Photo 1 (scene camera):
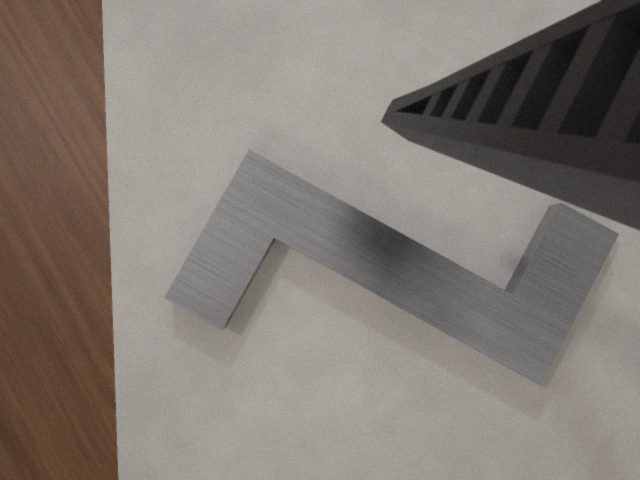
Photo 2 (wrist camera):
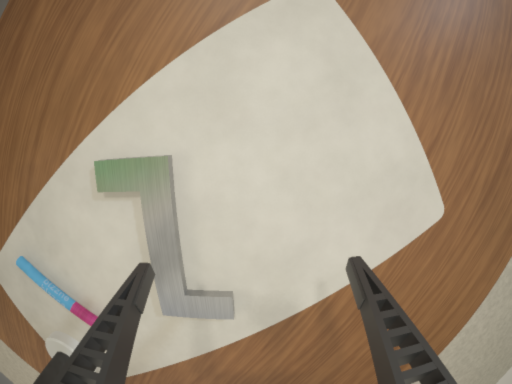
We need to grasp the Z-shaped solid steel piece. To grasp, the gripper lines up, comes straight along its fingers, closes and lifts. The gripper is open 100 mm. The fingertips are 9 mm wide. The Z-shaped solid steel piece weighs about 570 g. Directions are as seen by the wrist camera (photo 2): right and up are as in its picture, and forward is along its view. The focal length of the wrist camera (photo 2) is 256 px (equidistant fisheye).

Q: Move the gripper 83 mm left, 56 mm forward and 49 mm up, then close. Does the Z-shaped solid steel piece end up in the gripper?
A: No
